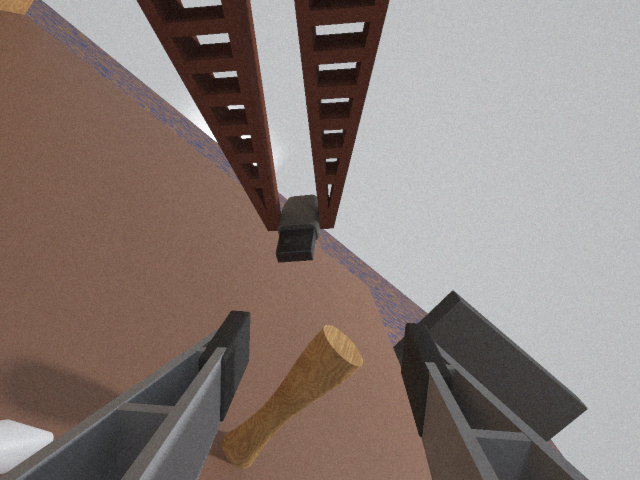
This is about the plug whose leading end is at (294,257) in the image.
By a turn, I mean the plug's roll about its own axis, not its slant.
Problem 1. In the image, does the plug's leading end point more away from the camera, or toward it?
toward
